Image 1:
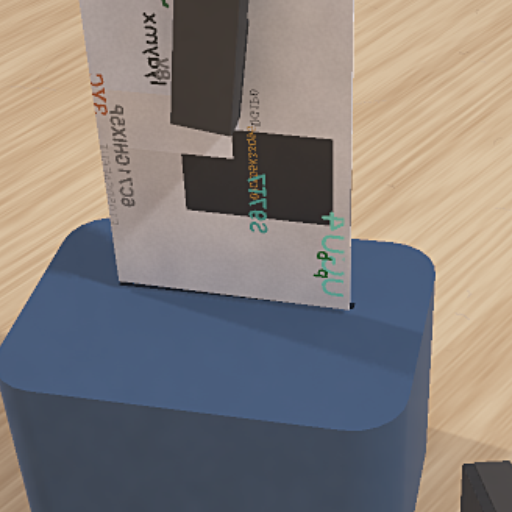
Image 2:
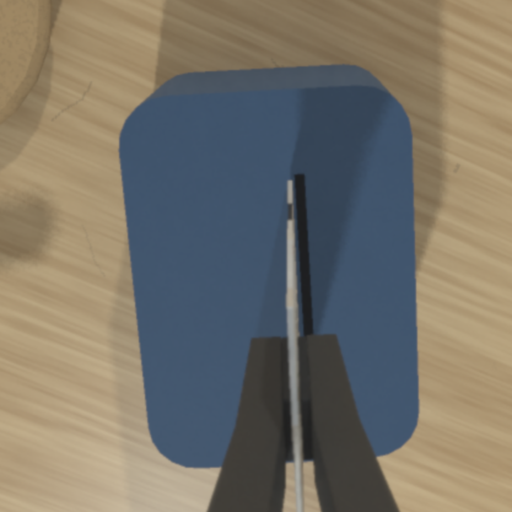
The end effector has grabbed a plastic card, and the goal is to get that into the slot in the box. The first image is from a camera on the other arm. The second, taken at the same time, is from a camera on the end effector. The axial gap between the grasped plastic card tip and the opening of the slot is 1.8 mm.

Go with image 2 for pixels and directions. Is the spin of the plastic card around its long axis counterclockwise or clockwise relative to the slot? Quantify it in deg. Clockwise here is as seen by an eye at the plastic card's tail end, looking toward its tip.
Clockwise, 1°

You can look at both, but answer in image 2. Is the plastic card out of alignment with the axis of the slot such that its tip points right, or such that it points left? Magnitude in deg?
0°

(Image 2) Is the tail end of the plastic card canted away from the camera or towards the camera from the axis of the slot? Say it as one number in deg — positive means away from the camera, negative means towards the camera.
1

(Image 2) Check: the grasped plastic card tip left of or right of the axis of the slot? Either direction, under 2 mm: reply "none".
Left

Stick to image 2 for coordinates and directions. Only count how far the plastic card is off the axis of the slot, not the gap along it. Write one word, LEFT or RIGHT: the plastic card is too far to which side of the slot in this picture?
LEFT
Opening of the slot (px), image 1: (234, 293)
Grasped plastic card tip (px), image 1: (232, 294)
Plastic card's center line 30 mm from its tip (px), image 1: (224, 182)
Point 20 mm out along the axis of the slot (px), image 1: (228, 221)
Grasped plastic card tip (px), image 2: (295, 294)
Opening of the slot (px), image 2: (306, 290)
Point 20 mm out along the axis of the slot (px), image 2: (308, 318)
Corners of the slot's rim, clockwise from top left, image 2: (294, 174), (304, 173), (317, 399), (307, 400)
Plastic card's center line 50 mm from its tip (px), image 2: (296, 380)
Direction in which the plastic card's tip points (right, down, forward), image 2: [-0.03, -0.29, 0.96]
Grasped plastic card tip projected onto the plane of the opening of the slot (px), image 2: (295, 292)
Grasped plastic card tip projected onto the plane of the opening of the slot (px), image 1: (232, 300)

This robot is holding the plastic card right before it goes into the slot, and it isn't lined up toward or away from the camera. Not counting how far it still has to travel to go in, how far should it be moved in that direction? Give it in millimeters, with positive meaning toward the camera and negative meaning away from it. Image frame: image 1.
-2.6 mm

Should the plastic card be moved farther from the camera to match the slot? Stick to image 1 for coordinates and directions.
Yes

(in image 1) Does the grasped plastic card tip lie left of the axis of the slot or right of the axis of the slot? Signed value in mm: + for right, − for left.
-0.6
